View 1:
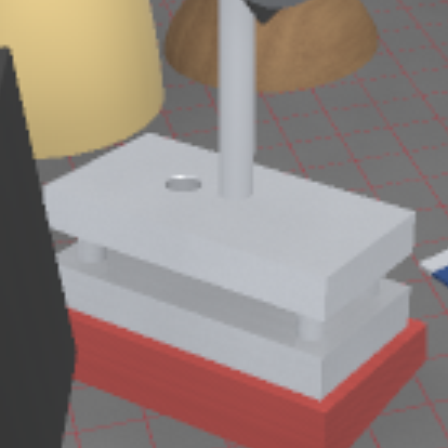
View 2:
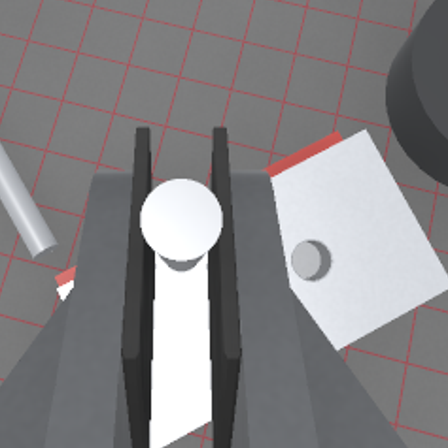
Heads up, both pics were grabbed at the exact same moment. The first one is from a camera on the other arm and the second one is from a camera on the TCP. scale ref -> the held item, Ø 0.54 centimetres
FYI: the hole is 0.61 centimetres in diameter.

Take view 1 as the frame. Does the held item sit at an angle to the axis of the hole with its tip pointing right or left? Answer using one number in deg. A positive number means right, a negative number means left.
1
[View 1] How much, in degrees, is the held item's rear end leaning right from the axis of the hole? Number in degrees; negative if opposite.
-1
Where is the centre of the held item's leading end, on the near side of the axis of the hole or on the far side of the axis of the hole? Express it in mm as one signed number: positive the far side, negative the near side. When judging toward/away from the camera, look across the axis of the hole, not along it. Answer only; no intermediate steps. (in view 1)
-18.8
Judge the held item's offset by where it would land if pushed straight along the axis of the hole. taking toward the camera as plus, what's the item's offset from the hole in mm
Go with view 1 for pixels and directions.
+18.8 mm
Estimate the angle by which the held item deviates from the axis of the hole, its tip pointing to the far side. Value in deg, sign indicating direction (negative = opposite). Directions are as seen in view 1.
3
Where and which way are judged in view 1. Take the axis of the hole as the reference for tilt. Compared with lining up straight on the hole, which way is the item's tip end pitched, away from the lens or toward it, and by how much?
Away from the lens, 3°
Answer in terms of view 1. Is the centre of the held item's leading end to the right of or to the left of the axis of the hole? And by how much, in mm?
Right, 8.5 mm
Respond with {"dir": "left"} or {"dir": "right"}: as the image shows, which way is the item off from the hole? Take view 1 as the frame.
{"dir": "right"}
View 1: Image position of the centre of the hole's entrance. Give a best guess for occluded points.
[183, 183]
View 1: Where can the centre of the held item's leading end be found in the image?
[236, 192]
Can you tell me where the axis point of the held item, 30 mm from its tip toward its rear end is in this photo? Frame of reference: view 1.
[236, 12]
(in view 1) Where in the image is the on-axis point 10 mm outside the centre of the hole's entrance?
[184, 128]
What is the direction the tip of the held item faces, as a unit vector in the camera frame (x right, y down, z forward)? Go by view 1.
[-0.04, 0.91, 0.40]
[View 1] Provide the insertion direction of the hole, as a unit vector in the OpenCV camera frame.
[-0.05, 0.93, 0.35]
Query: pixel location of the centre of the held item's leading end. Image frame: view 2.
[181, 252]
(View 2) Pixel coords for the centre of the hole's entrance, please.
[312, 260]
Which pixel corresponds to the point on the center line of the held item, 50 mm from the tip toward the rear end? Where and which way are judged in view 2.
[181, 227]
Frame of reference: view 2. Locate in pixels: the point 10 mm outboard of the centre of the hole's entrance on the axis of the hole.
[327, 261]
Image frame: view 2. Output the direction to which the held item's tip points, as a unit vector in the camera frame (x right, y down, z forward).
[0.00, 0.20, 0.98]
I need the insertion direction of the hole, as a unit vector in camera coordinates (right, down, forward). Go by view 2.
[-0.04, 0.16, 0.99]
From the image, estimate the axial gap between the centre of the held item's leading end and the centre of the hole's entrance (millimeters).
7.4 mm
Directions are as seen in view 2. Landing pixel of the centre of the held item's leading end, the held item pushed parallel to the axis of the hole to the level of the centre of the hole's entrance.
[179, 252]
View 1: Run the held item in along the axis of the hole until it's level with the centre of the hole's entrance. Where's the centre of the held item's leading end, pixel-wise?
[235, 234]
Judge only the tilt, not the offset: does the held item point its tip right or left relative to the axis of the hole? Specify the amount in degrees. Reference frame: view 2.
Right, 2°
